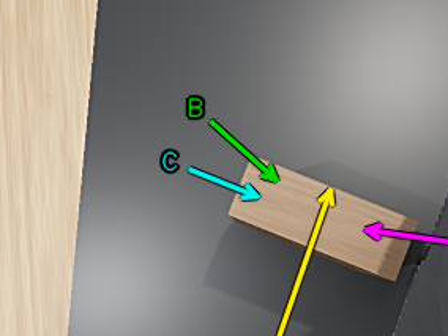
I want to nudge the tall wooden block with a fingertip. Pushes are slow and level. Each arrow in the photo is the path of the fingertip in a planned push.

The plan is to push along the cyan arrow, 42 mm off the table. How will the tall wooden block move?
It slides along with almost no turn.
